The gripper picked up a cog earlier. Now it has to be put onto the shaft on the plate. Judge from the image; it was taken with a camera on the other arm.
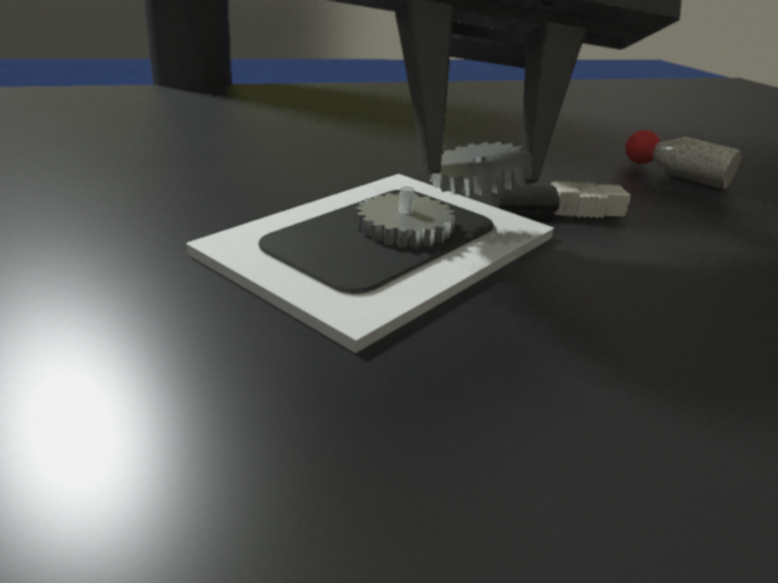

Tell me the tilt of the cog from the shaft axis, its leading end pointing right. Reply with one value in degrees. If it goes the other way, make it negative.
+11
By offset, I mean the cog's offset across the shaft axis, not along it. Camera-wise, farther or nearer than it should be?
Farther
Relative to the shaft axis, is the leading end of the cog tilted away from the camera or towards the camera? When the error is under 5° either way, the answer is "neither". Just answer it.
neither
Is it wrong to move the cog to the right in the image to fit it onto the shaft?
Yes
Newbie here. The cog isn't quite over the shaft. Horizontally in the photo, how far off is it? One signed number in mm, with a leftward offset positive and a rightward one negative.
-30.5 mm
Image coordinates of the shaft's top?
(407, 188)
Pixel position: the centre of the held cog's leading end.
(481, 175)
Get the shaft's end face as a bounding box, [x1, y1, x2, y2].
[400, 185, 414, 190]
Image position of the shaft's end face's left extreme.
(400, 187)
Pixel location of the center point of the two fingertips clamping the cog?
(481, 178)
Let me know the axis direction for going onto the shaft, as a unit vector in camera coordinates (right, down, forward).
[-0.06, 0.87, 0.50]
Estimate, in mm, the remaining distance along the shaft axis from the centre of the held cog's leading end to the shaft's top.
5.2 mm
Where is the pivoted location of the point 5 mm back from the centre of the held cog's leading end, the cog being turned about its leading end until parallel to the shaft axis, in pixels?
(482, 164)
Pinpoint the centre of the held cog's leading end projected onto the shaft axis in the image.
(408, 176)
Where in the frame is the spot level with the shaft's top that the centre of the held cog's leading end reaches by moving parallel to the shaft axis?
(479, 187)
